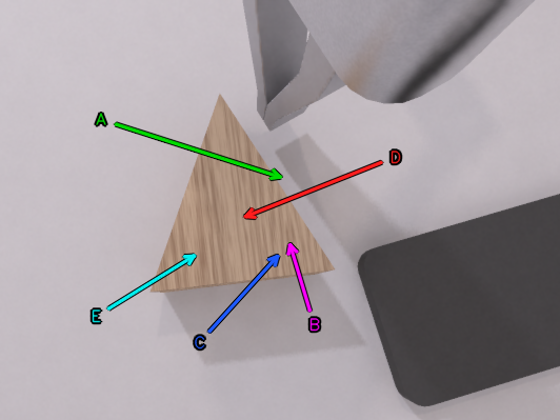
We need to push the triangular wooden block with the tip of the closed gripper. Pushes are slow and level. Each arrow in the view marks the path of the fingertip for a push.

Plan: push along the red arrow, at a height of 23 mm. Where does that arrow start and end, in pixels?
From [381, 162] to [245, 216]

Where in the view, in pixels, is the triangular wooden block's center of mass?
[234, 223]

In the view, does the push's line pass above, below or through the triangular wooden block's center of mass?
Through it

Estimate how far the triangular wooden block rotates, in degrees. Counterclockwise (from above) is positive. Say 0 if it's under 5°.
0
